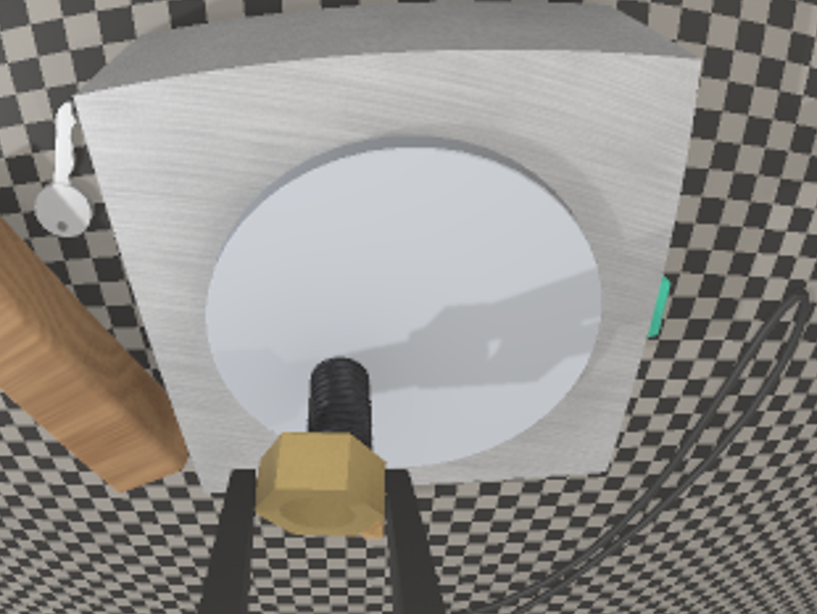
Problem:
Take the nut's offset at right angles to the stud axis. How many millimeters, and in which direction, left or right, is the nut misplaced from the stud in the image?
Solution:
3.9 mm, left
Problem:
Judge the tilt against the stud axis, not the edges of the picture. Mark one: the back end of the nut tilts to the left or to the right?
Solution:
left
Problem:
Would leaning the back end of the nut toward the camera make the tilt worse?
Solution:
No
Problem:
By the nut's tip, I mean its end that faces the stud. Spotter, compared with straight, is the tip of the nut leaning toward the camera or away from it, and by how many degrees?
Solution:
Toward the camera, 13°
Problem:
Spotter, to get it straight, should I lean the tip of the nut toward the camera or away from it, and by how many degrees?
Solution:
Away from the camera, 13°
